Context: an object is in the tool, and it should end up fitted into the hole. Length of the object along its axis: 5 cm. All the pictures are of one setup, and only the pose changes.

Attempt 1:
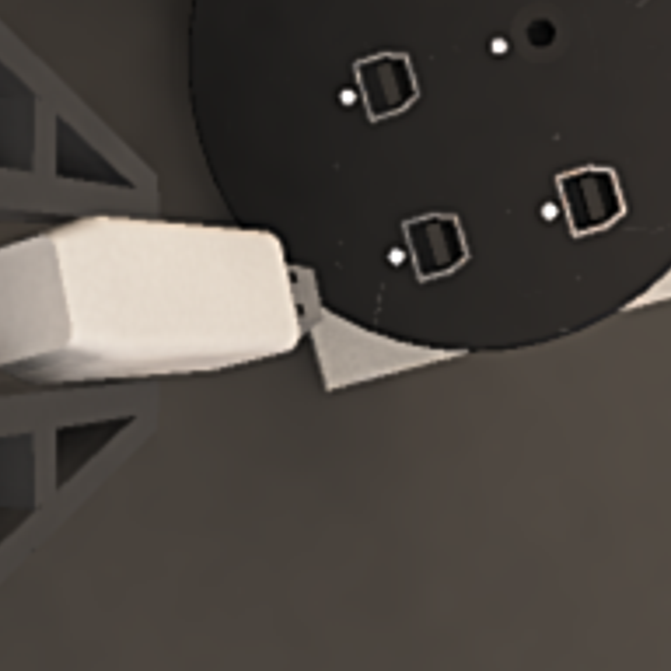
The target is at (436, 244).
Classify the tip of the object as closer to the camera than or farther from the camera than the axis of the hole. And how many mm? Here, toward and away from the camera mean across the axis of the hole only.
Closer, 1.9 mm
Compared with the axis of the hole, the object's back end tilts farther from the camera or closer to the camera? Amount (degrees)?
Farther, 1 deg
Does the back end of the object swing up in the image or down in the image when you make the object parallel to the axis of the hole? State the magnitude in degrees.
Down, 9 deg
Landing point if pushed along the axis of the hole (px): (448, 241)
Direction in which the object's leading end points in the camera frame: [0.42, 0.00, 0.91]

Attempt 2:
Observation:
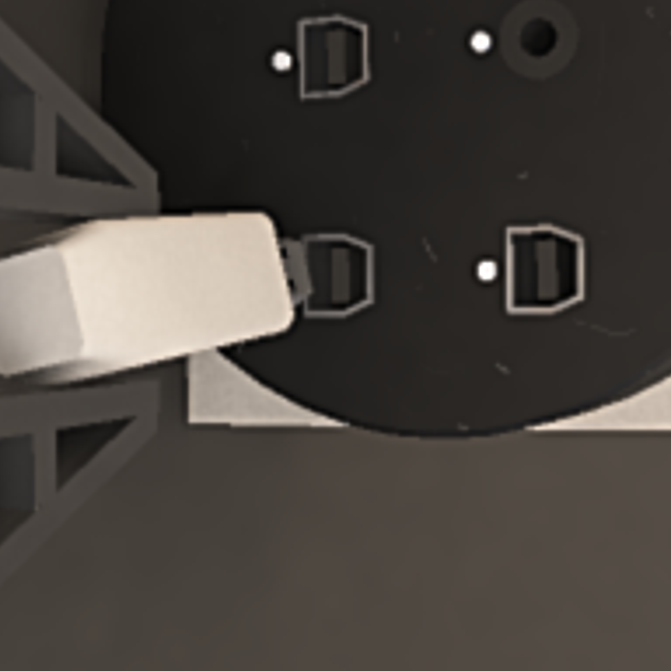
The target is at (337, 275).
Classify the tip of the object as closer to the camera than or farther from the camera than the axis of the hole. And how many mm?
Farther, 2.2 mm
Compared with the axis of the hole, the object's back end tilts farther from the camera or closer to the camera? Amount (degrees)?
Closer, 4 deg
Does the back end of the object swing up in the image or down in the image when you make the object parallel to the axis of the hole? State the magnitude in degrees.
Up, 4 deg
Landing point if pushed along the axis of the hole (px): (319, 275)
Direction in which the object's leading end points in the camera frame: [0.38, -0.08, 0.92]

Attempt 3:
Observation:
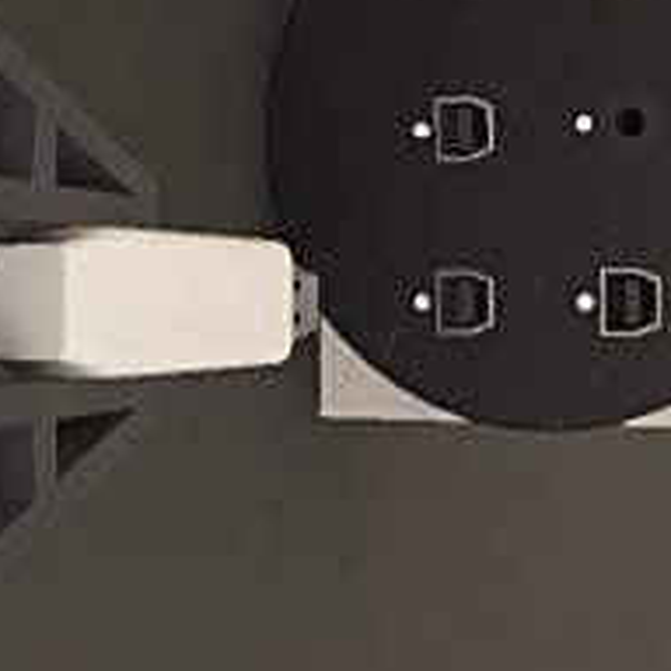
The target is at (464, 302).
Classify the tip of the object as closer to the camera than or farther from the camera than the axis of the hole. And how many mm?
0.0 mm
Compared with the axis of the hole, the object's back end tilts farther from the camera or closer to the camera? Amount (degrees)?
0 deg
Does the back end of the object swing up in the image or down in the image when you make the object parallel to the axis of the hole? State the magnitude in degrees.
0 deg
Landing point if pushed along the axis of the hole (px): (464, 302)
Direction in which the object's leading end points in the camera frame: [0.42, 0.00, 0.91]

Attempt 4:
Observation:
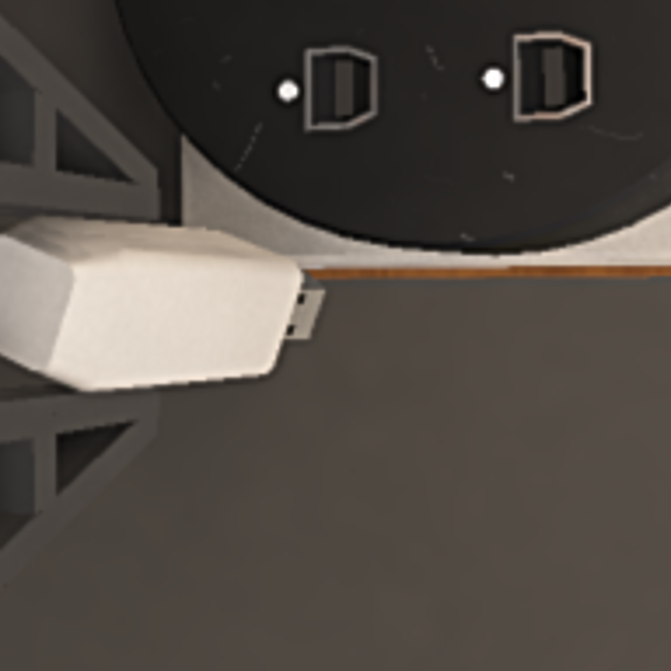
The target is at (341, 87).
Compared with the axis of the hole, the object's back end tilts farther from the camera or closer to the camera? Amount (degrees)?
0 deg
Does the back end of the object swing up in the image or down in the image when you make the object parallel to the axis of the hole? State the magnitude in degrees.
0 deg
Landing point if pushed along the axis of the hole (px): (320, 302)
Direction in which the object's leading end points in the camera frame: [0.42, 0.00, 0.91]

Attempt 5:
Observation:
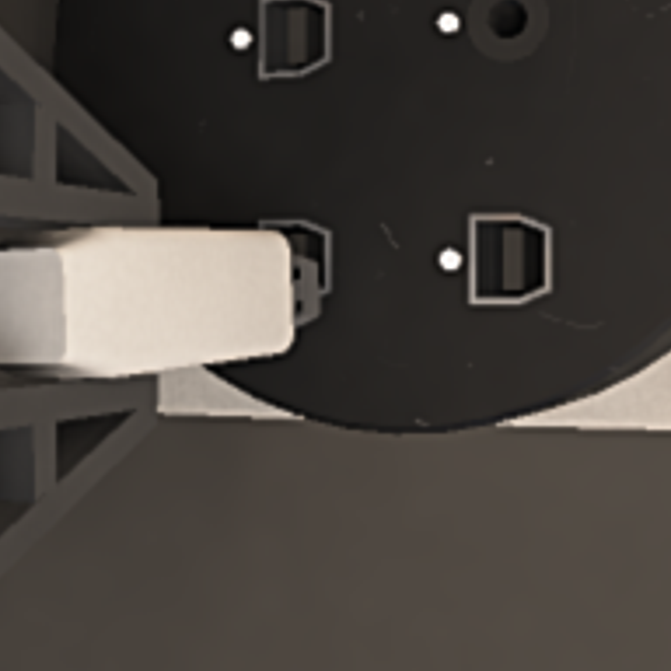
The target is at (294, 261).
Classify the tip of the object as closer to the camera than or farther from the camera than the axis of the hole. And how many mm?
Closer, 0.8 mm
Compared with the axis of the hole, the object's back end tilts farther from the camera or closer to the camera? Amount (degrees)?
0 deg
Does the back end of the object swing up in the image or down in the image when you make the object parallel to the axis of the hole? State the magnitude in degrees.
Up, 2 deg
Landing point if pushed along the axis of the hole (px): (300, 290)
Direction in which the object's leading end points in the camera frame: [0.42, -0.03, 0.91]
